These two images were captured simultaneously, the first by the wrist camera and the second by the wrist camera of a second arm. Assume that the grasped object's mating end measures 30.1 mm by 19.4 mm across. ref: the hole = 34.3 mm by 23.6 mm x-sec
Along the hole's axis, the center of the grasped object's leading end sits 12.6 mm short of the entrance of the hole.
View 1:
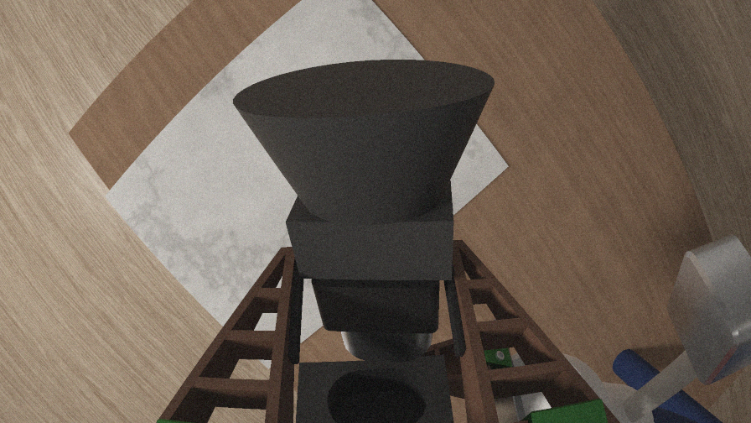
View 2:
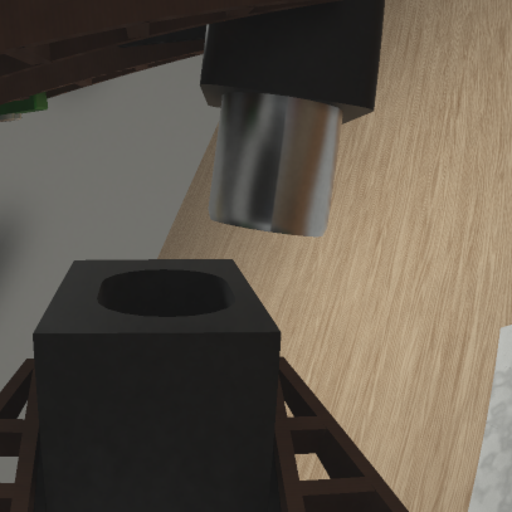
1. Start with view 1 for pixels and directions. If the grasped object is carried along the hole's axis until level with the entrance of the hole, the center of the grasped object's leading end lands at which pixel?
(388, 356)
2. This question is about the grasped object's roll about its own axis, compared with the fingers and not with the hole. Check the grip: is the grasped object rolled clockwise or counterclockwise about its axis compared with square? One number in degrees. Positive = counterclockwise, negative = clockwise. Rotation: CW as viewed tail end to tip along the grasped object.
-8.5
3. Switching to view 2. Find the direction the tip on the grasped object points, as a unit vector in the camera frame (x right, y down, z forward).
[-0.12, 0.96, 0.25]
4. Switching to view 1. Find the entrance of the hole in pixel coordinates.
(377, 399)
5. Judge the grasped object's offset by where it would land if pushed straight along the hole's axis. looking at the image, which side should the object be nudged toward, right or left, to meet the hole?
left
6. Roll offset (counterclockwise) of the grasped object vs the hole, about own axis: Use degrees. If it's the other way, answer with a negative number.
-8.1
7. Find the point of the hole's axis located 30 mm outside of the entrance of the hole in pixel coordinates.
(372, 359)
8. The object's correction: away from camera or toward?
Toward the camera.
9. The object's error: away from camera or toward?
Away from the camera.
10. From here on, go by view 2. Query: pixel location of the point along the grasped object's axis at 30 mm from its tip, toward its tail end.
(287, 48)
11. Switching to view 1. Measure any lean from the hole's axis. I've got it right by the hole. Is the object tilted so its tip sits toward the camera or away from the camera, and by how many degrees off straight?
Tip toward the camera, 7.0°
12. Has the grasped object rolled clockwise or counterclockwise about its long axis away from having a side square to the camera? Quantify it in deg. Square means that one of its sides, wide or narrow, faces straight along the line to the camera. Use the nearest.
Clockwise, 10.1°
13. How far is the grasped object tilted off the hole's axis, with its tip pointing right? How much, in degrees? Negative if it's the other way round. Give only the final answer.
2.0
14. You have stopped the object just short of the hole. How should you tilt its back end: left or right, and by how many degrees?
Right, 2.0°
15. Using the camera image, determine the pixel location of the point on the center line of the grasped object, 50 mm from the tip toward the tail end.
(374, 220)
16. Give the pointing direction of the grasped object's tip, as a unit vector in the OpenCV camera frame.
[0.09, 0.81, 0.57]
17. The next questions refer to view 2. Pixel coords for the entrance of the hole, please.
(165, 289)
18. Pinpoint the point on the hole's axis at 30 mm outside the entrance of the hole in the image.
(165, 119)
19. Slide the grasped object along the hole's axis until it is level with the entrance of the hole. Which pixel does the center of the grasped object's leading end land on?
(262, 296)
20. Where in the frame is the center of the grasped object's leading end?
(265, 223)
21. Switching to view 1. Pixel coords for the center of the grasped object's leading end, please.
(387, 339)
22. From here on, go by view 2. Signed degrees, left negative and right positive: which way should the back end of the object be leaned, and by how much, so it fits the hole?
-6.7°
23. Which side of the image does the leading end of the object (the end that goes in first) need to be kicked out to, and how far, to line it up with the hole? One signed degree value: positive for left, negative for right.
-6.7°
